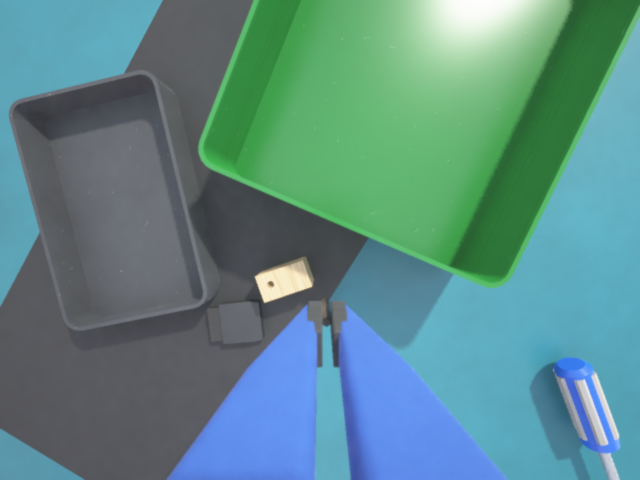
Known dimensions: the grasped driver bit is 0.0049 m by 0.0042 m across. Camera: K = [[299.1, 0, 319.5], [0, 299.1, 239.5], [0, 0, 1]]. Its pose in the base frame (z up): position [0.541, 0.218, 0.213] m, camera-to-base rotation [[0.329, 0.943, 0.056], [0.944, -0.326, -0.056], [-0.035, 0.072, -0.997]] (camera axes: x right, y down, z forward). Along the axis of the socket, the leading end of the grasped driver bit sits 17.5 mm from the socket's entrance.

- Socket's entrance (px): (270, 284)
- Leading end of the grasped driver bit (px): (325, 301)
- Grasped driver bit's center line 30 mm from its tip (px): (326, 319)
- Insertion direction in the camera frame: [0.03, -0.07, 1.00]
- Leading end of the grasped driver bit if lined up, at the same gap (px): (264, 291)
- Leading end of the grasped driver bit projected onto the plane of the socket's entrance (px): (325, 293)

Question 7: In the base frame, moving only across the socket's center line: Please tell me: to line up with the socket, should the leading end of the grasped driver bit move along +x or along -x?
-x

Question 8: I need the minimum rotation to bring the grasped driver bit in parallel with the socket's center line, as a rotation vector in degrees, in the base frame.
[1, -2, 0]

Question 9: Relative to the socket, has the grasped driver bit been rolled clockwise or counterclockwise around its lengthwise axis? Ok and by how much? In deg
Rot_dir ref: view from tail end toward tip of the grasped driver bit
Unclear from this view: probably between 26° clockwise and 6° counterclockwise. I'd look again from closer, or from another side.

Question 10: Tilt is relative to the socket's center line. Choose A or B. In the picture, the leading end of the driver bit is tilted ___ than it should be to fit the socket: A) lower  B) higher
B

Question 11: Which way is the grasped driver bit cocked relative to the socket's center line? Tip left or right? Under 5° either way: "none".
none

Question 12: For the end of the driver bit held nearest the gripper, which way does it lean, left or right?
right

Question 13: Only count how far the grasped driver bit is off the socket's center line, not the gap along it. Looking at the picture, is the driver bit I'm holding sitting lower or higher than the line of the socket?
lower

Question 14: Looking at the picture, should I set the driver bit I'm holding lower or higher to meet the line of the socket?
higher
